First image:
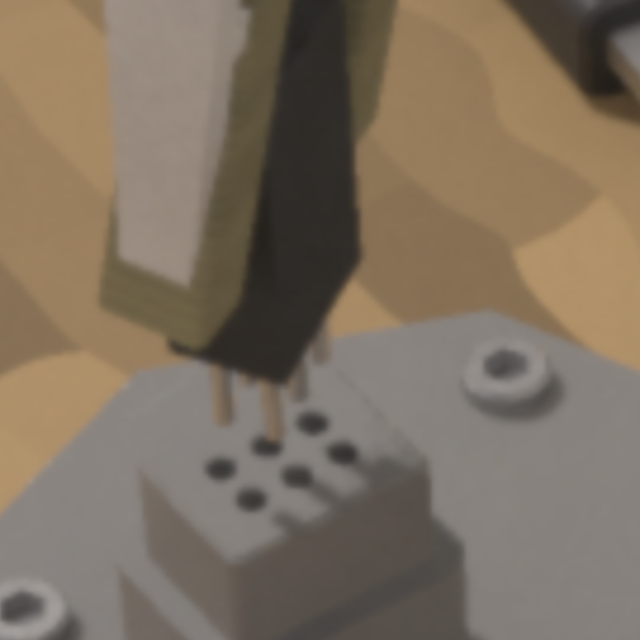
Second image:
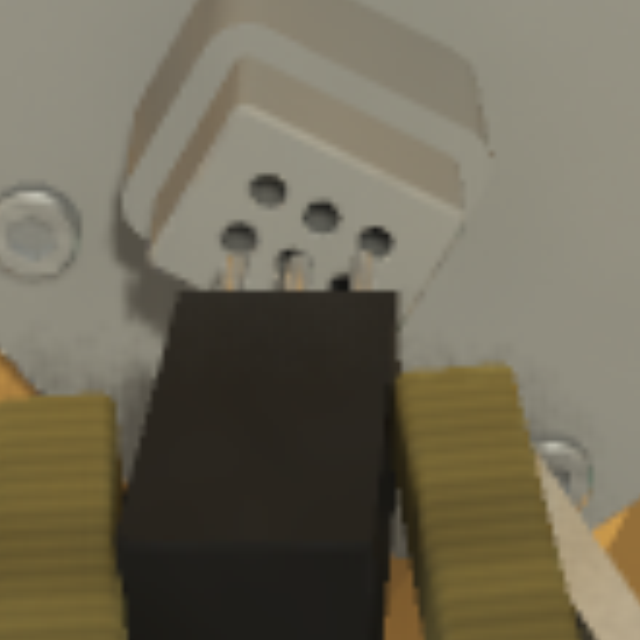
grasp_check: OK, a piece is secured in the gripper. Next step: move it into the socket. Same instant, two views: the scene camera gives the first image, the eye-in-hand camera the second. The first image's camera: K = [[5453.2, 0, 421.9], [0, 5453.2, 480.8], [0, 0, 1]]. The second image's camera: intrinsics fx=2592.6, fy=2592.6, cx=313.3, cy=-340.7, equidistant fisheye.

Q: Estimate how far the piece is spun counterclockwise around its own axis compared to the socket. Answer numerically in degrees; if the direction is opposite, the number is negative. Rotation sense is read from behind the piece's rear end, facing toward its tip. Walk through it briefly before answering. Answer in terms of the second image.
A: Across its tip, its midline runs from (231, 290) to (373, 289)
Matched to the socket, that would run from (239, 257) to (364, 322)
So it's rolled about 31° counterclockwise
Answer: 31
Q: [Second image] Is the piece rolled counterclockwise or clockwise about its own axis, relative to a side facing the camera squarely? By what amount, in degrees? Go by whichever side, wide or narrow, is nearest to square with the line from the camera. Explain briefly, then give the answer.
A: Across its tip, its midline runs from (231, 290) to (373, 289)
Square to the camera, that would run from (231, 278) to (373, 301)
So it's rolled about 11° counterclockwise
Answer: Counterclockwise, 11°
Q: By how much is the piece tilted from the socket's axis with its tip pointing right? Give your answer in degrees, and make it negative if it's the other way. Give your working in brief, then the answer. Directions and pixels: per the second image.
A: Tip at (302, 290)
30 mm back along its center line: (251, 596)
If it were straight, that would be at (303, 578)
The difference has a component of 53.0 px left
At about 22.15 px/mm, that's 53.0 / 22.15 = 2.4 mm
Its rear end leans asin(2.4 / 30) = 5° that way, so its tip points right
Answer: 5
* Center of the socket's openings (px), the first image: (283, 460)
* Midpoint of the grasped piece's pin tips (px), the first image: (273, 387)
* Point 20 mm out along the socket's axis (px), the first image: (265, 226)
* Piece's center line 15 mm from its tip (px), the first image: (258, 223)
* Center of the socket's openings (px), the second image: (306, 243)
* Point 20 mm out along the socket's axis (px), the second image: (308, 408)
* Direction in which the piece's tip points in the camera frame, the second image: [0.07, -0.24, 0.97]
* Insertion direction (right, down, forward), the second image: [-0.01, -0.21, 0.98]
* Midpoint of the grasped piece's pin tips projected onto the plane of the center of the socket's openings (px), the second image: (302, 240)
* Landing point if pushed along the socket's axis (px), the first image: (278, 461)
